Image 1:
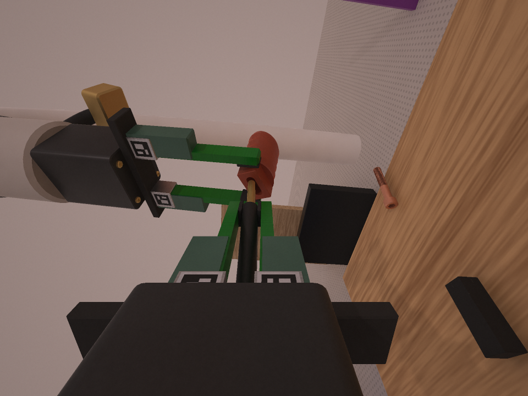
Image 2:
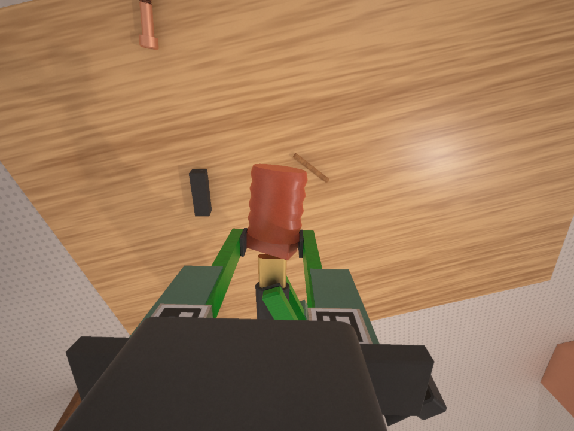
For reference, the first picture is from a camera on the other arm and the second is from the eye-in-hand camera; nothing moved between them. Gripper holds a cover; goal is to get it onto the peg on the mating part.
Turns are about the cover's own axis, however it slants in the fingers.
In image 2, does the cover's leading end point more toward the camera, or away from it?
away

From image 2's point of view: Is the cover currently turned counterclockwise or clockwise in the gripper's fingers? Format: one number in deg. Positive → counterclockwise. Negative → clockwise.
-23
